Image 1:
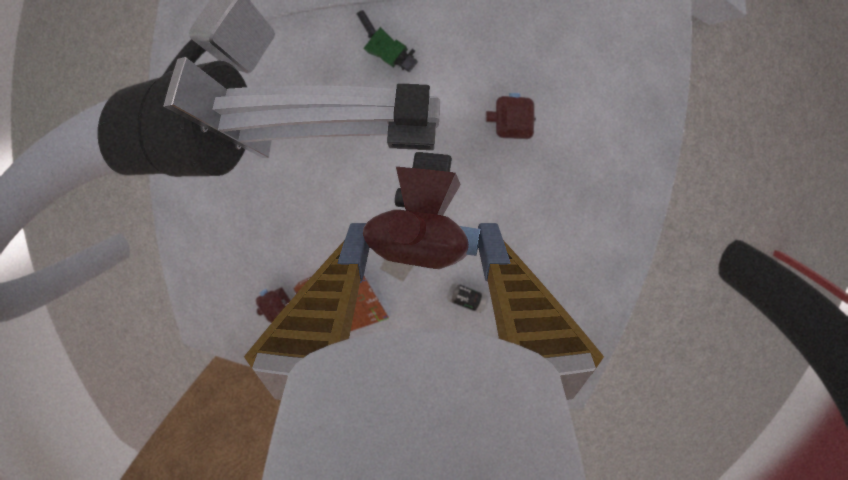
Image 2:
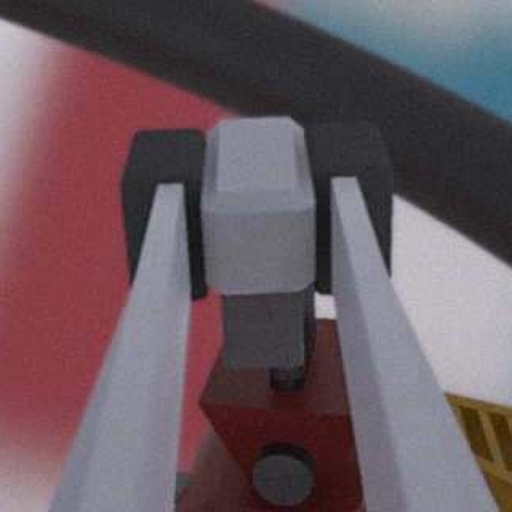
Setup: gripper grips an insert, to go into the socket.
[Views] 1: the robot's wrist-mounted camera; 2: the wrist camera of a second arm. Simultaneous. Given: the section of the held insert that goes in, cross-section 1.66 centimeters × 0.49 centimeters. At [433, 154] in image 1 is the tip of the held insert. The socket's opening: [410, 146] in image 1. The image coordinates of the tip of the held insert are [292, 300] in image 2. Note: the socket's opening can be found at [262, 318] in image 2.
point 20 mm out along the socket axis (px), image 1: [407, 189]
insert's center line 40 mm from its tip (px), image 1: [419, 245]
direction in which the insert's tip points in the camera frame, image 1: [0.15, -0.99, 0.01]
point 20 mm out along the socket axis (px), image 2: [266, 438]
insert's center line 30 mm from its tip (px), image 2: [297, 475]
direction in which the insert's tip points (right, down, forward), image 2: [-0.04, -0.95, -0.31]
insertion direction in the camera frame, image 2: [-0.03, -0.92, -0.39]
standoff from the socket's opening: 4.4 mm
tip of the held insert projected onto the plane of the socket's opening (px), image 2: [291, 274]
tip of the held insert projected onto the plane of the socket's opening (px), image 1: [434, 145]

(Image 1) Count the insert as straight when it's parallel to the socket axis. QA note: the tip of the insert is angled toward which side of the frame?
Right

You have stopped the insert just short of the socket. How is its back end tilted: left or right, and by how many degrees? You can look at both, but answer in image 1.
Left, 5°

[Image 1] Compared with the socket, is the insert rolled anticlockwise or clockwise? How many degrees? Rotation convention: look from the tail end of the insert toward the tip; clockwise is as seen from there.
anticlockwise, 12 degrees

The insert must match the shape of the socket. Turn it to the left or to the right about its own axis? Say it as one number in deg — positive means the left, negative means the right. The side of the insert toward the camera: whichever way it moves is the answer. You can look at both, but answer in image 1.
-12

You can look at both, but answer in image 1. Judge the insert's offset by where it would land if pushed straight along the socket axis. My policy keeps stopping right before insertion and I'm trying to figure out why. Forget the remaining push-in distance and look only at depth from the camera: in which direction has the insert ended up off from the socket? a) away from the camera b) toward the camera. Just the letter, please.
b

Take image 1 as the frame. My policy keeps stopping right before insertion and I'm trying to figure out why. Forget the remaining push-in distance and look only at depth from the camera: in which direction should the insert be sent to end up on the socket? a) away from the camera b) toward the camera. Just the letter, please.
a

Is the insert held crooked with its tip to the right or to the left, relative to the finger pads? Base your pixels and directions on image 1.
right

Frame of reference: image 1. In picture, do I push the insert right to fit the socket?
No

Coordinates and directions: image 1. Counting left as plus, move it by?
10.2 mm

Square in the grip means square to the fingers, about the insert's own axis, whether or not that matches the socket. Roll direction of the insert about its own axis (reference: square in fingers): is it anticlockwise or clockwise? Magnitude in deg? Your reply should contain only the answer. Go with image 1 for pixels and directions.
anticlockwise, 12 degrees

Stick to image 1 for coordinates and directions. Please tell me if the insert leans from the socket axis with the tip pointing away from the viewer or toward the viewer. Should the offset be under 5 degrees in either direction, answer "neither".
neither

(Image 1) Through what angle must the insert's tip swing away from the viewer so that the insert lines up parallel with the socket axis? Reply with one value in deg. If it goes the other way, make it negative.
0

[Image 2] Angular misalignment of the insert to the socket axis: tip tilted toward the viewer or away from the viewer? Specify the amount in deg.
away, 5 degrees

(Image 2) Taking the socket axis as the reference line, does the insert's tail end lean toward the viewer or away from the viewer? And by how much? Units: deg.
toward, 5 degrees

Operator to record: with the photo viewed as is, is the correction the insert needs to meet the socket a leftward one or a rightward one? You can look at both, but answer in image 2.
Leftward

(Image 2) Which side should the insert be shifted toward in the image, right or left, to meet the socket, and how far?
Left, 4.1 mm
